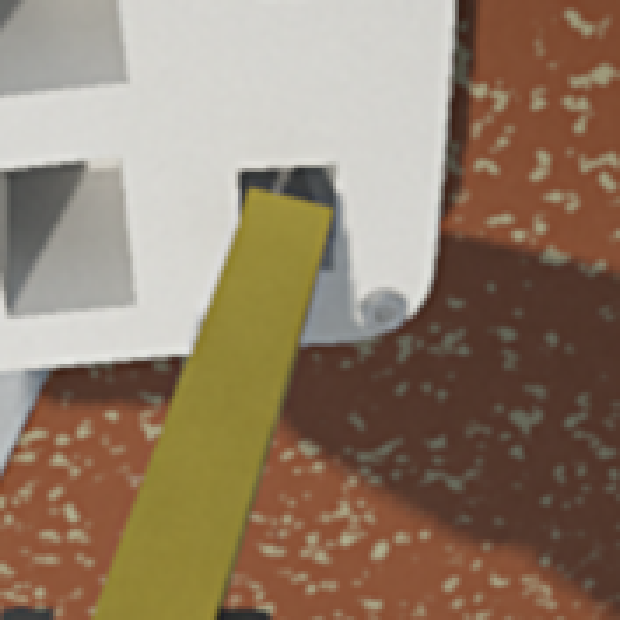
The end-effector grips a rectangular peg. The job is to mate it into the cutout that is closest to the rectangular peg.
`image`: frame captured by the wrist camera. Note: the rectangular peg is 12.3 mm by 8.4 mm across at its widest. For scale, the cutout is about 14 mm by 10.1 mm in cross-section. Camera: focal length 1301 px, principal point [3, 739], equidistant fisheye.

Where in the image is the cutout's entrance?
[287, 221]
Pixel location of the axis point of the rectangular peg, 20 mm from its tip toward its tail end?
[240, 375]
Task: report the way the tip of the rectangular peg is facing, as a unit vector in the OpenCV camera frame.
[0.33, -0.83, 0.45]
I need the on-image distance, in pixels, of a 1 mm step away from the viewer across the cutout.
7.7
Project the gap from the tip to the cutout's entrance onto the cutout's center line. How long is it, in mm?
3.2 mm
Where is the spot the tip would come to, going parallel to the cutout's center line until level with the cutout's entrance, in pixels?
[277, 226]
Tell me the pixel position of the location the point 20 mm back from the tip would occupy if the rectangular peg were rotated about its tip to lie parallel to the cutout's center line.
[314, 378]
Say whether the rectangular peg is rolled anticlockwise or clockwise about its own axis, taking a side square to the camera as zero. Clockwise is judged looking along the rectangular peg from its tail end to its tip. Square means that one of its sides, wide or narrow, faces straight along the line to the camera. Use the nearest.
anticlockwise
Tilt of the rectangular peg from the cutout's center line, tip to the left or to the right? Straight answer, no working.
right
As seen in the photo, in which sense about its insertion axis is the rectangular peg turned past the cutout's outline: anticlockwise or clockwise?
clockwise
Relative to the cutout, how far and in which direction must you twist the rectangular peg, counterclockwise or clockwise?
Twist it 9° counterclockwise.
